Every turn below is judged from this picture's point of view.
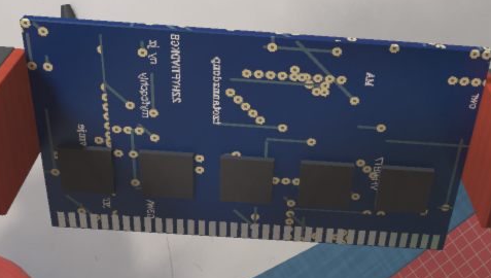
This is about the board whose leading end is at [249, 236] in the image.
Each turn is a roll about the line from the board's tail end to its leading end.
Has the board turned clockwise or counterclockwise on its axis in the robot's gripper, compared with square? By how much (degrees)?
3° clockwise
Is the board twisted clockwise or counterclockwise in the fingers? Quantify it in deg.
3° clockwise
